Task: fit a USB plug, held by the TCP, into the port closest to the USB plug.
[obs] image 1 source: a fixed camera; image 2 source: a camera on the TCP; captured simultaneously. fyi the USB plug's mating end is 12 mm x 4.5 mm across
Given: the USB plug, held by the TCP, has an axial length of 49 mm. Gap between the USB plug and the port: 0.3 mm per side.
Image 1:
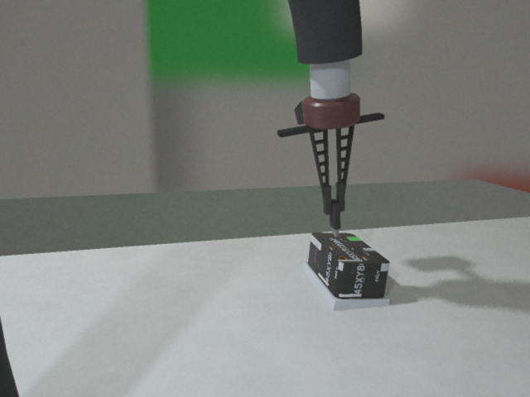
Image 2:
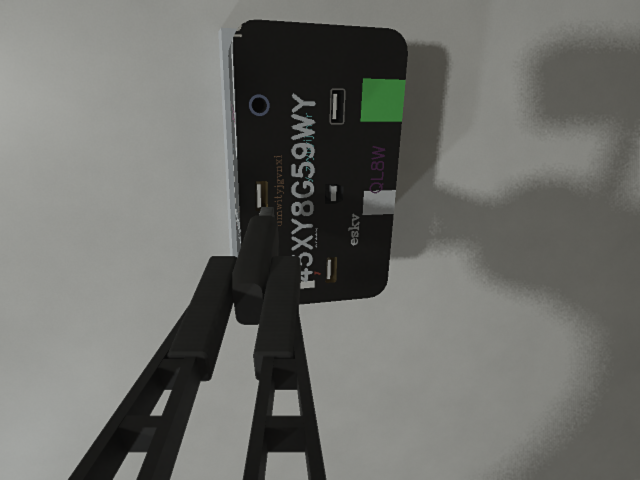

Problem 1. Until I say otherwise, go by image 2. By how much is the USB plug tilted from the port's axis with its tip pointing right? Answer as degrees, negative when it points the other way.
16
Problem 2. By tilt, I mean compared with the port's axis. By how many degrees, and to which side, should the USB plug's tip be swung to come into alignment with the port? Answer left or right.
16 degrees, left
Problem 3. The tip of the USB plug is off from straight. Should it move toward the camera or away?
away
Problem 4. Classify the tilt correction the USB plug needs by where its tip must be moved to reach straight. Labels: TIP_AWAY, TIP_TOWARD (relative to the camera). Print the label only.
TIP_AWAY
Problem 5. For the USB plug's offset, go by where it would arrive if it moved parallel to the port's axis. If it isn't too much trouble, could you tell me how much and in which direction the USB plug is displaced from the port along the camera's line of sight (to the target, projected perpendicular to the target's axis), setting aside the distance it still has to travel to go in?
4 mm away from the camera
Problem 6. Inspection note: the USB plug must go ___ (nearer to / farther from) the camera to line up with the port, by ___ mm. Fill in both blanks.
Nearer to, 4 mm
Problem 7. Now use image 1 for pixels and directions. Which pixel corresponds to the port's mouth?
[331, 248]
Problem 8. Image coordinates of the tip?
[335, 234]
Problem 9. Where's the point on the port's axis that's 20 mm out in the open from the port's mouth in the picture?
[333, 233]
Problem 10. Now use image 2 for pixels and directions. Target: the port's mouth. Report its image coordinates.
[261, 196]
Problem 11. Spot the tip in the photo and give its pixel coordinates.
[268, 221]
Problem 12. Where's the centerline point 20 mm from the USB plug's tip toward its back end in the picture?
[261, 248]
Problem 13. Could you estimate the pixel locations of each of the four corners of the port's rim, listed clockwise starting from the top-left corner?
[254, 181], [267, 181], [267, 210], [255, 211]
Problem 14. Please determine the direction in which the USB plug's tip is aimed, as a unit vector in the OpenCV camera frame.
[0.00, -0.49, 0.87]
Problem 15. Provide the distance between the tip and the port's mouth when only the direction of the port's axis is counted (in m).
0.020
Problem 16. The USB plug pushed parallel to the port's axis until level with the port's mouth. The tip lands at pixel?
[262, 206]
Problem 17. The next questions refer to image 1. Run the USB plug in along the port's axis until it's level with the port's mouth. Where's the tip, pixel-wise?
[333, 249]
